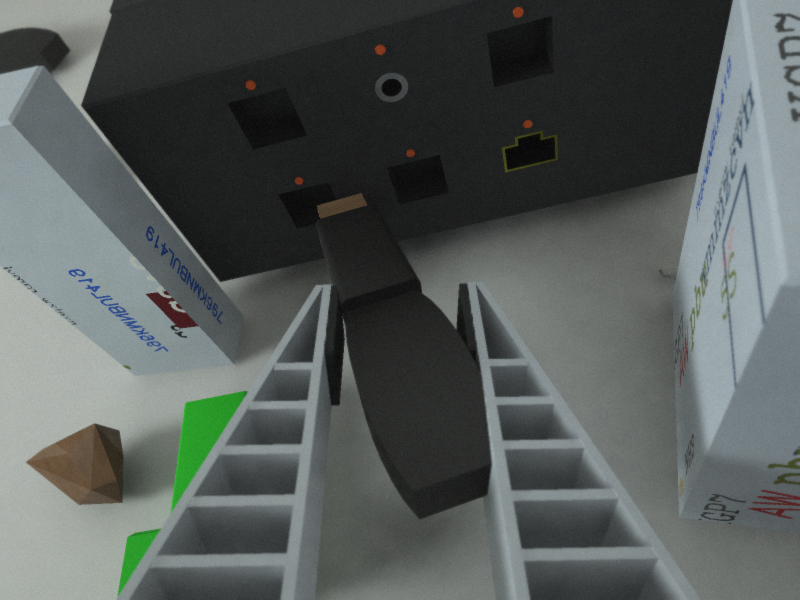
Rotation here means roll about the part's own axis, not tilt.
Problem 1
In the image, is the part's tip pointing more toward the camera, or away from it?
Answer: away
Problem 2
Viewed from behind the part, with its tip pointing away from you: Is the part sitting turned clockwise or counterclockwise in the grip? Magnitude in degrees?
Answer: counterclockwise, 7 deg
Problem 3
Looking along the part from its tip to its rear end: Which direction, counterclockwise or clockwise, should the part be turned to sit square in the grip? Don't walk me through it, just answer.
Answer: counterclockwise
